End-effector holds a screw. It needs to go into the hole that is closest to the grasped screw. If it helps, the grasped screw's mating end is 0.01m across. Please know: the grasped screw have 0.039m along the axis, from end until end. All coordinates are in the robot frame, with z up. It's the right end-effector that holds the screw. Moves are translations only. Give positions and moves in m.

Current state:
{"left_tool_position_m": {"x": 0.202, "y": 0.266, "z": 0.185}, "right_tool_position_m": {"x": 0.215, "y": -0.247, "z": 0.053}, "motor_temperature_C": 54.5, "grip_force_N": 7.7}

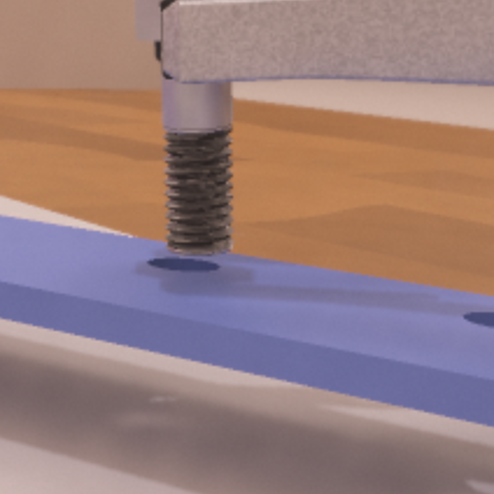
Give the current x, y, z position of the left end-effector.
{"x": 0.202, "y": 0.266, "z": 0.185}

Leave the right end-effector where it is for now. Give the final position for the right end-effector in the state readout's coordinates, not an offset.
{"x": 0.215, "y": -0.247, "z": 0.053}
